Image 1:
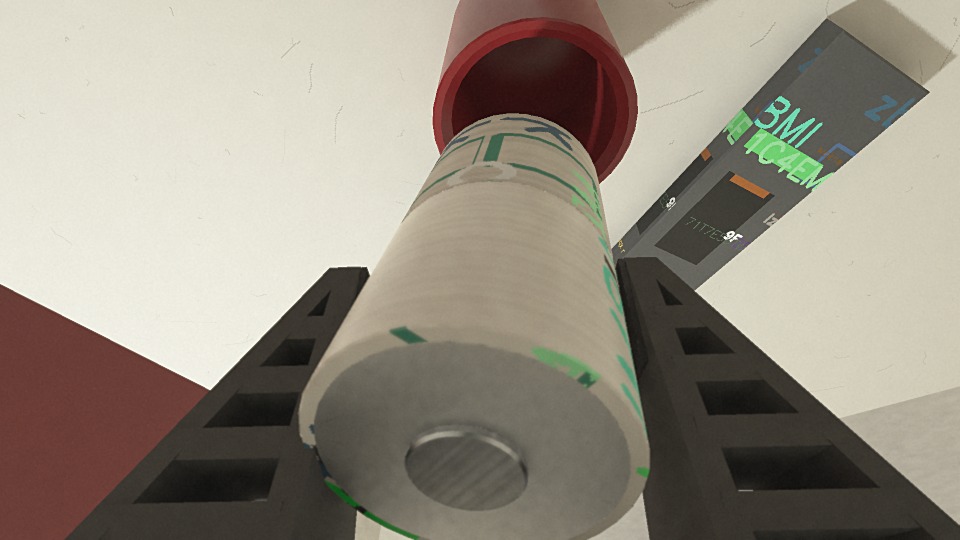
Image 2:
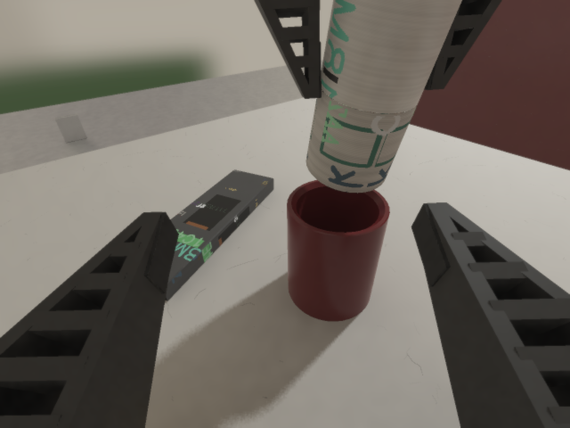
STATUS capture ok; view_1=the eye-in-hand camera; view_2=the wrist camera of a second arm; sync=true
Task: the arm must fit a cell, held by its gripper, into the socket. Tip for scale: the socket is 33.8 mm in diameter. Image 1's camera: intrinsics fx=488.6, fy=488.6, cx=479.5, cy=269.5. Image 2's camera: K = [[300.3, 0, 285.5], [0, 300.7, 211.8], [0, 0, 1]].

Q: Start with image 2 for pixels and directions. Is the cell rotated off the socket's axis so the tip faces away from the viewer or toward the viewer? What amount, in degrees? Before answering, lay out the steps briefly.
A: If it were straight, the cell would be seen about 63° from end-on
It's seen about 55° from end-on
Its rear end leans 63 - 55 = 8° toward the viewer, so its tip points away from the viewer
So: away, 8°
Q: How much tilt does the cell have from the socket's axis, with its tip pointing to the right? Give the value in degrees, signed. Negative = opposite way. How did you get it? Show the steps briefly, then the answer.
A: Tip at (345, 166)
50 mm back along its center line: (386, 27)
If it were straight, that would be at (362, 21)
The difference has a component of 23.6 px to the right
At about 3.43 px/mm, that's 23.6 / 3.43 = 6.9 mm
Its rear end leans asin(6.9 / 50) = 8° that way, so its tip points to the left
So: -8
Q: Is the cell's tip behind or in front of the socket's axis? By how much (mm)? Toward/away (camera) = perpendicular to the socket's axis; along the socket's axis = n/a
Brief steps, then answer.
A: Image 2: tip at (345, 166), socket at (337, 202)
Image 1: tip at (513, 197), socket at (533, 127)
Let g be the gap along the axis, d the offset away from image 2's camera, and s the offset to the right in image 2
s ≈ 1.7 mm
In image 2 it looks 15.3 mm out along the axis: 0.83 g + 0.55 d = 15.3
In image 1 it looks 12.7 mm out along the axis: 0.46 g + 0.82 d - 0.34 s = 12.7
Solving: g = 12.3 mm, d = 9.3 mm
So: behind, 9.3 mm
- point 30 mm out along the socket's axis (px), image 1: (542, 217)
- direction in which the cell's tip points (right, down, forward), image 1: [0.13, -0.53, 0.83]
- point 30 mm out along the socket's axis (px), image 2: (344, 131)
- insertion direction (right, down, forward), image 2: [0.01, 0.81, 0.58]
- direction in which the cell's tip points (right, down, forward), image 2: [-0.09, 0.69, 0.72]
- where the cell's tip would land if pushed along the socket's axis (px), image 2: (342, 191)
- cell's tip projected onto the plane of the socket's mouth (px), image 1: (512, 164)
